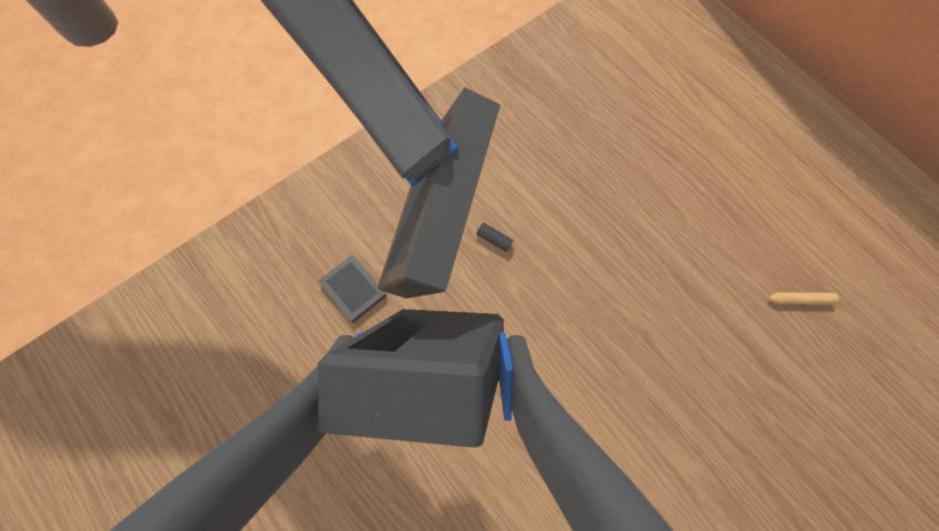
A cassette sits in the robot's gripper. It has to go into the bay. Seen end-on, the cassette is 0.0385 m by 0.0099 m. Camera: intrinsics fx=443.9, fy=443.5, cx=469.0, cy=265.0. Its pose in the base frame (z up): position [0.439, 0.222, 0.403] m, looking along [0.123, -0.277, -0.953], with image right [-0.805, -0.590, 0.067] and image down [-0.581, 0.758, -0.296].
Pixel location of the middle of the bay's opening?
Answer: (398, 329)
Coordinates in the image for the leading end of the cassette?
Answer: (406, 291)
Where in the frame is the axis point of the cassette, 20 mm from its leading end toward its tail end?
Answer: (428, 220)
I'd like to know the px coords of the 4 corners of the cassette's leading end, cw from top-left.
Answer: (379, 290), (405, 280), (441, 292), (406, 298)
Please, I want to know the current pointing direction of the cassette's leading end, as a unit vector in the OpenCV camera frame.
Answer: [-0.27, 0.94, -0.21]
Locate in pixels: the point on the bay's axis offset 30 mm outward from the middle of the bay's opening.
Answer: (399, 212)
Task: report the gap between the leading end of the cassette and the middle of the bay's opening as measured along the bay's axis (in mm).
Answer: 10
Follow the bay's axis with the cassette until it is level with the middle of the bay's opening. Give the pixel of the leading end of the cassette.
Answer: (405, 328)
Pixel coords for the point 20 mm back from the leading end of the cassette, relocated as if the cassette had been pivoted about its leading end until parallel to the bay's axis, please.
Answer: (407, 213)
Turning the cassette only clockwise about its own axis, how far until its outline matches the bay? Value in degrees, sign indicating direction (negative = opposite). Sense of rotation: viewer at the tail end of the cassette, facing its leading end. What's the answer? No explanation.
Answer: 27
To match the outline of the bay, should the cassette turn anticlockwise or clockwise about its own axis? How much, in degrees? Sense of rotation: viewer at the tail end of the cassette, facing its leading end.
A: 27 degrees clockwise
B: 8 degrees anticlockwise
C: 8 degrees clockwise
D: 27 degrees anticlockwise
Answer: A
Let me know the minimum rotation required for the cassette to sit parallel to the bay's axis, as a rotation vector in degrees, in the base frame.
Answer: [-16, -5, 14]
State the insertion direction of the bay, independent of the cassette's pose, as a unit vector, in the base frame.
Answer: [-0.55, 0.75, -0.37]
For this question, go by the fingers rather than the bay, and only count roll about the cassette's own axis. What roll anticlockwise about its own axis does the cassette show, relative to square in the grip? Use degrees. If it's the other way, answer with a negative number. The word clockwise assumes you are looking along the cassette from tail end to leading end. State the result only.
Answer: 25
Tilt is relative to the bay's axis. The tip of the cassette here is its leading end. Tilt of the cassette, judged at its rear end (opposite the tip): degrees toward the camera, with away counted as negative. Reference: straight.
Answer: -15°
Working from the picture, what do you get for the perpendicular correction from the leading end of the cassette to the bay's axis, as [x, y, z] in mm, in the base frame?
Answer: [1.0, 1.6, 1.8]
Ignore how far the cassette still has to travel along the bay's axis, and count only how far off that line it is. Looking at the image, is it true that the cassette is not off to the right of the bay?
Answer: No
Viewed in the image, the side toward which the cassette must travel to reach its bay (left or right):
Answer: Left
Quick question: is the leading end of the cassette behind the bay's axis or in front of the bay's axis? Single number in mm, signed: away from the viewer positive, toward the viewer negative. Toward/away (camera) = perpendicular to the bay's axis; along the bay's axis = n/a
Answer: 2
